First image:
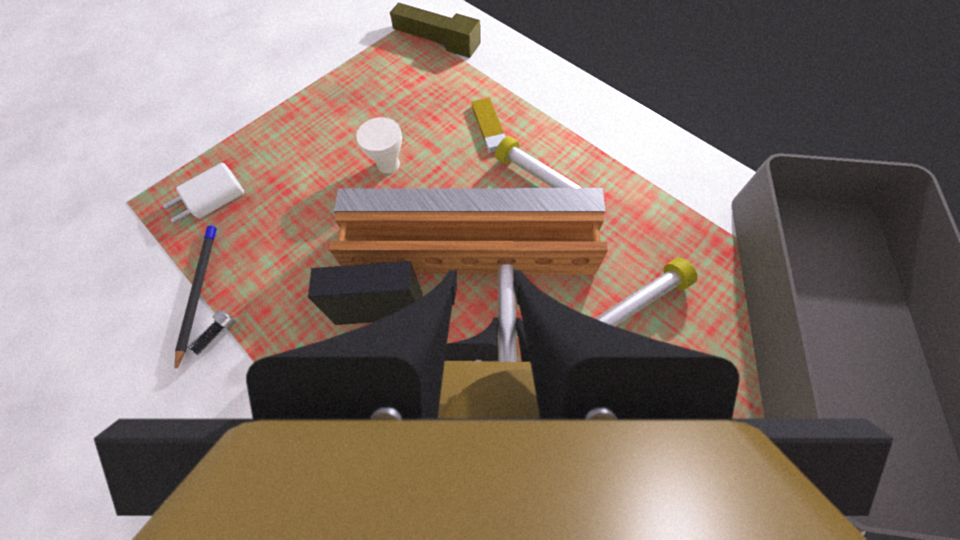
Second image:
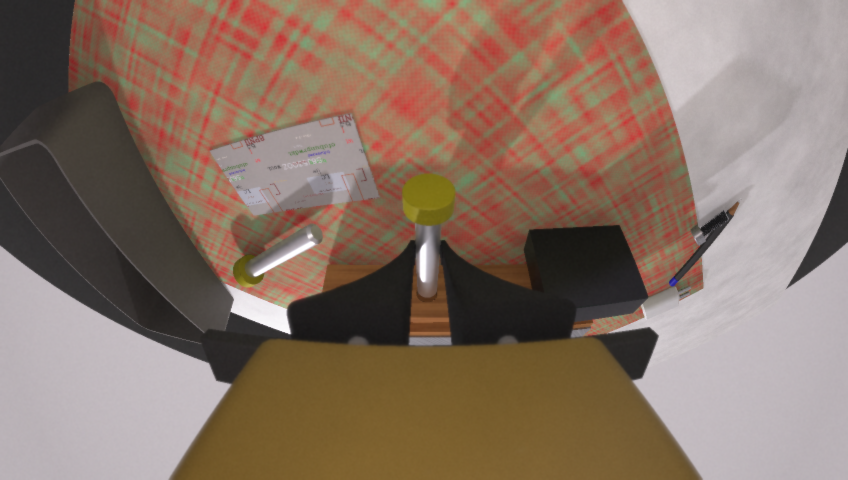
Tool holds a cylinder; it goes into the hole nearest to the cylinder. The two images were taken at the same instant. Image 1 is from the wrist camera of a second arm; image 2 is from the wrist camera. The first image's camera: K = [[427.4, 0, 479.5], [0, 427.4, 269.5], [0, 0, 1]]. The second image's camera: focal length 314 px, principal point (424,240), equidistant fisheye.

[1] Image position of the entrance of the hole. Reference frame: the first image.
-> (506,261)

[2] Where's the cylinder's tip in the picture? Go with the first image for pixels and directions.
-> (506,265)

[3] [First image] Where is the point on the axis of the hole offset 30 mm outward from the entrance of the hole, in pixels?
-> (506,297)

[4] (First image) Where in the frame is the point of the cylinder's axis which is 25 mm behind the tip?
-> (506,295)

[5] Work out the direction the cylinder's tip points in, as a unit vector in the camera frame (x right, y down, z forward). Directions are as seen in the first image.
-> [0.02, -0.90, 0.44]

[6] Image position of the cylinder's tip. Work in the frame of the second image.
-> (427,290)

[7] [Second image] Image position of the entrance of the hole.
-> (427,292)

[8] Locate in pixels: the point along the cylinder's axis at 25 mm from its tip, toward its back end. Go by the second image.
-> (427,270)

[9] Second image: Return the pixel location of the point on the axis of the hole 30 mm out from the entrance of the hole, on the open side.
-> (427,268)

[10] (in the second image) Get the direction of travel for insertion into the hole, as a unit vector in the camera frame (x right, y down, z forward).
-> [0.00, 0.61, 0.79]

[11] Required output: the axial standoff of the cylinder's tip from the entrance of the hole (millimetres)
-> 3.5 mm

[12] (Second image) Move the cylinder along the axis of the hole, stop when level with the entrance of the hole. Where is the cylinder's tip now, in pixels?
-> (427,292)

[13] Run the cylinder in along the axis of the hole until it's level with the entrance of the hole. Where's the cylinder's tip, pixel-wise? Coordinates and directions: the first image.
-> (506,261)
